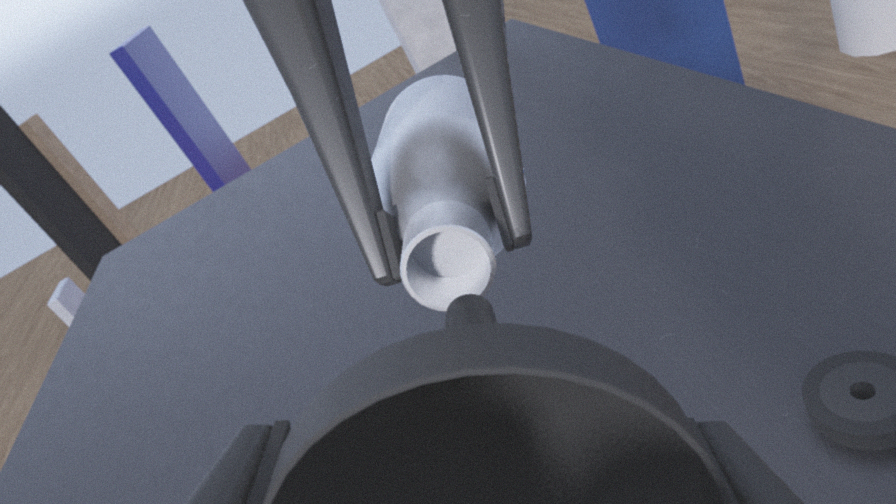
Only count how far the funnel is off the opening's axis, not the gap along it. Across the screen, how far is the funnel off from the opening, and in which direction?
4.2 mm to the right

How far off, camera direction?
7.1 mm too far from the camera.

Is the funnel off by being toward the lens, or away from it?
Away from the lens, 7.1 mm.

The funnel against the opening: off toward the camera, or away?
away
